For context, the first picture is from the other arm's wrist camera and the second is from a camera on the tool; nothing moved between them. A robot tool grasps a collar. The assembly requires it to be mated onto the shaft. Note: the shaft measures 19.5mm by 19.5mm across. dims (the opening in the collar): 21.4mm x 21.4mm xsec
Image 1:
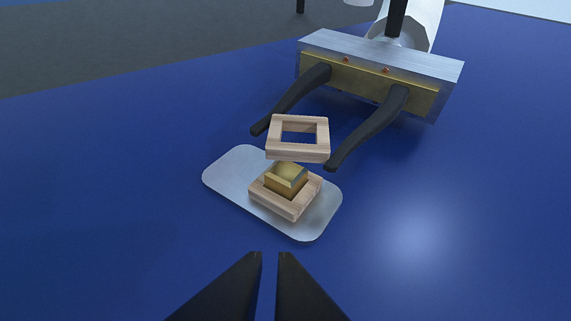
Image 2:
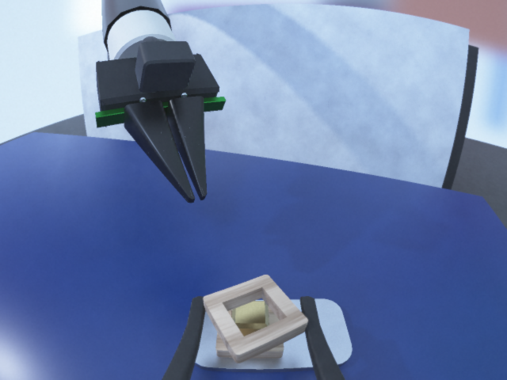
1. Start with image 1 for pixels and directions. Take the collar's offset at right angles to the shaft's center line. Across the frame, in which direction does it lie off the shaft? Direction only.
right

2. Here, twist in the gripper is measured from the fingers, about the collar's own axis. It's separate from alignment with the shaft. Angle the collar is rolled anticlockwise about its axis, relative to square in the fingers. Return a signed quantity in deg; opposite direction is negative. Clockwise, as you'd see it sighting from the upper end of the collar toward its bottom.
29

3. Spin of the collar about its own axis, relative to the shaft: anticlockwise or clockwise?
Anticlockwise

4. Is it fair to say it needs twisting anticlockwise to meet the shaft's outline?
No

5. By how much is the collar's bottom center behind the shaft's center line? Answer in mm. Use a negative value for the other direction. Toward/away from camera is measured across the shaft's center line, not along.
12.8

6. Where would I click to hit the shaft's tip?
x=286, y=169

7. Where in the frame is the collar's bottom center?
x=298, y=142

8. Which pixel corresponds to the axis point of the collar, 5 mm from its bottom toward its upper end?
x=298, y=135

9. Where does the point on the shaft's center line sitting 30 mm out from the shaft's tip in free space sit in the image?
x=288, y=128

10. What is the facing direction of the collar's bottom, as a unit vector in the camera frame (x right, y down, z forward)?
[-0.02, 0.73, 0.68]

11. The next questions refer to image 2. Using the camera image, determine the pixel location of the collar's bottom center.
x=253, y=320

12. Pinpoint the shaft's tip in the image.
x=250, y=311

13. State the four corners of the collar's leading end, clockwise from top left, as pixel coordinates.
x=203, y=307, x=266, y=284, x=306, y=331, x=236, y=365

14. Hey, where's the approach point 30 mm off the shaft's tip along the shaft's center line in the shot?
x=251, y=271

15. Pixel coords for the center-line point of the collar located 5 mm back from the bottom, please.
x=253, y=314

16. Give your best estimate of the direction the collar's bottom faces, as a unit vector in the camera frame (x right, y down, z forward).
[-0.02, 0.89, 0.45]

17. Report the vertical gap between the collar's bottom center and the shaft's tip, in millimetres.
11.1

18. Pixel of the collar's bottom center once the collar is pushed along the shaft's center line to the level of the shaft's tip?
x=253, y=333

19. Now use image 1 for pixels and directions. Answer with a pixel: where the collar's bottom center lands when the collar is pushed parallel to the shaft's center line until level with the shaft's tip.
x=297, y=155

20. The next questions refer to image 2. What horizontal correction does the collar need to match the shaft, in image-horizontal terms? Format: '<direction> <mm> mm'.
left 1.7 mm

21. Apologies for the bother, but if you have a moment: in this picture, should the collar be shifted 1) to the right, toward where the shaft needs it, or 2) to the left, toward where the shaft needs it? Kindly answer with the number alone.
2
